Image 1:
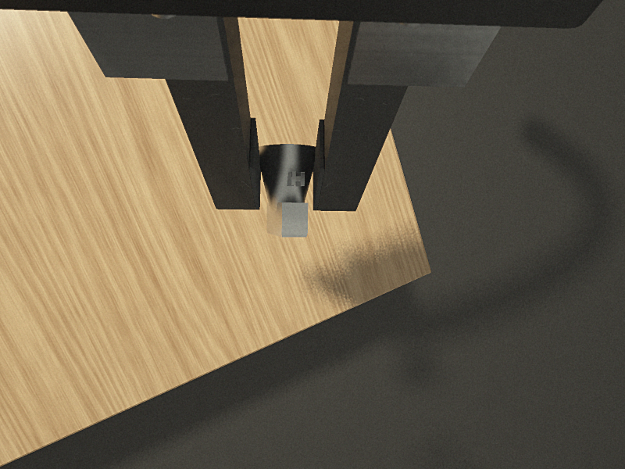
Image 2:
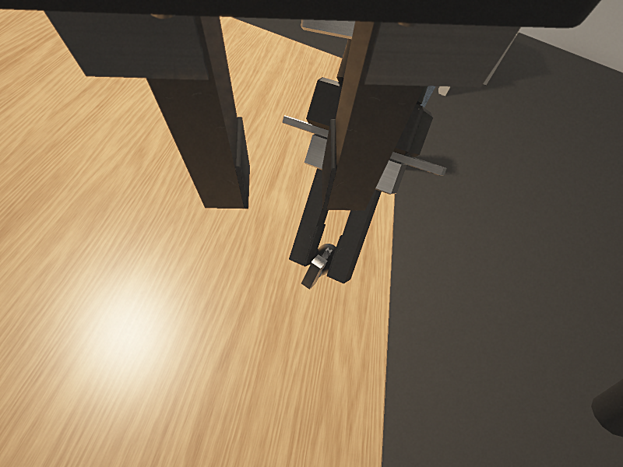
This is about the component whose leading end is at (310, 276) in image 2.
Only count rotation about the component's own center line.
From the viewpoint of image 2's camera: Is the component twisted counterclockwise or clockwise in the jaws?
Clockwise

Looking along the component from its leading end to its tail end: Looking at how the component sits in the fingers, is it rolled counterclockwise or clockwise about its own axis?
Clockwise
